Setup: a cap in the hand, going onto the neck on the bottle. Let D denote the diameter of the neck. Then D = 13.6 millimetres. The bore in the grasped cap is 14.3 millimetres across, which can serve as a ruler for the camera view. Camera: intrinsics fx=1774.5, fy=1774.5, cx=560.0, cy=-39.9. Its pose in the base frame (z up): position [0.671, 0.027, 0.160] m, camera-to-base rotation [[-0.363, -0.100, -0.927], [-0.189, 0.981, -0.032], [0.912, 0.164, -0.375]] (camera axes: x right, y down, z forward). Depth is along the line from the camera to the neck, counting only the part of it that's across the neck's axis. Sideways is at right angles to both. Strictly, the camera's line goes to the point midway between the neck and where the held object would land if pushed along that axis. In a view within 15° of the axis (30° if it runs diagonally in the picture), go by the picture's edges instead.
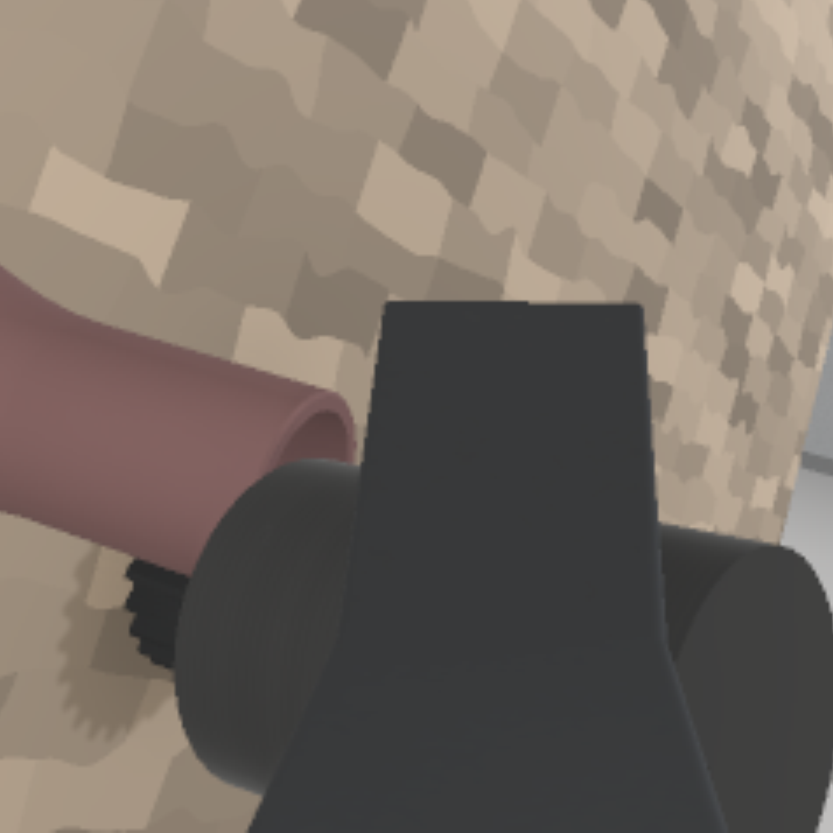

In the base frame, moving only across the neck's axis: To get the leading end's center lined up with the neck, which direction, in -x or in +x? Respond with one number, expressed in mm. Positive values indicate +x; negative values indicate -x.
-7
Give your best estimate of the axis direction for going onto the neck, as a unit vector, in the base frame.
[0.00, 0.00, -1.00]
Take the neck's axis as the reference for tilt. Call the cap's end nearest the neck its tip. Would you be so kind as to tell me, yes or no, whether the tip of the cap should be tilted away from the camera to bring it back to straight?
No
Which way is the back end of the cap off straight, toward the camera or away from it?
Toward the camera, by 16°.
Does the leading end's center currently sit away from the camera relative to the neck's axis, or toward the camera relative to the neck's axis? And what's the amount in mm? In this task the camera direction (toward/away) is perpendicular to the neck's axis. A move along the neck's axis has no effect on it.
Toward, 5 mm
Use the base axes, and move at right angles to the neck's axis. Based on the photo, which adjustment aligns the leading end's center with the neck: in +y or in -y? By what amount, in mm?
-y, 5 mm
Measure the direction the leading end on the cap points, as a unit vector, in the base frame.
[-0.24, 0.16, -0.96]
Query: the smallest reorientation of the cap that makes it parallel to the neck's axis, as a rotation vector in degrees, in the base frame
[-9, -14, 0]
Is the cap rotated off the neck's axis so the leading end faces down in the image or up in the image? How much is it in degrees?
Down, 4°
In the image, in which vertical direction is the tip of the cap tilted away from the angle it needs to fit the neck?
Down
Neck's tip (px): (304, 496)
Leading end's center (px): (289, 619)
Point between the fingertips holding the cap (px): (513, 540)
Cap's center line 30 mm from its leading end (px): (728, 735)
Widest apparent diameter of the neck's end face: 222 px
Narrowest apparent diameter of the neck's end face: 91 px
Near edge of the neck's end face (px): (260, 478)
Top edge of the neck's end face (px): (341, 394)
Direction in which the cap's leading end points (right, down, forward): [-0.81, 0.02, 0.58]
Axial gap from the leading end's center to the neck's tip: 4 mm
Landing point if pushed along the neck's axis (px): (228, 597)
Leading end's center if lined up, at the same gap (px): (363, 515)
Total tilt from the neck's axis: 17°
